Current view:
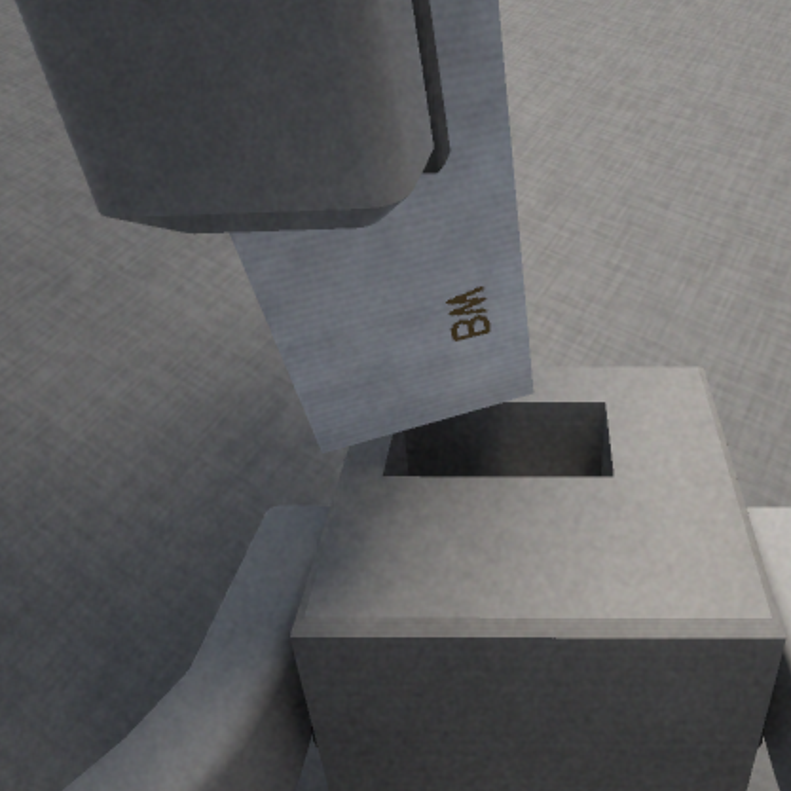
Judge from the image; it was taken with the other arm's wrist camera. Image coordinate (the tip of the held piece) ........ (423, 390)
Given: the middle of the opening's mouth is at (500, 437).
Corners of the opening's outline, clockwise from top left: (400, 401), (605, 402), (614, 477), (382, 476)
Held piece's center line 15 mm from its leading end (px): (391, 257)
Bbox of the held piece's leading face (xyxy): [317, 333, 534, 455]
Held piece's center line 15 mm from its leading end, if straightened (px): (409, 232)
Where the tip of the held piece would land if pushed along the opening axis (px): (427, 434)
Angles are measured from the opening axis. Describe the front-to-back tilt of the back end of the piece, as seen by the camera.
Leaning toward the camera
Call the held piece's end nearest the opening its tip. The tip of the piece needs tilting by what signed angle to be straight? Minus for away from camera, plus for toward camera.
+11°
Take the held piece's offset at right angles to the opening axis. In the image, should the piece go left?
No
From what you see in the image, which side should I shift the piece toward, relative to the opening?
The right
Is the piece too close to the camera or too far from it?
Too far
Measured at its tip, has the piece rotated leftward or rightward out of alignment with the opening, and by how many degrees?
Rightward, 5°
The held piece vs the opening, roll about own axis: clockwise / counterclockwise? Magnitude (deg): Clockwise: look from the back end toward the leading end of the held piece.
Counterclockwise, 17°
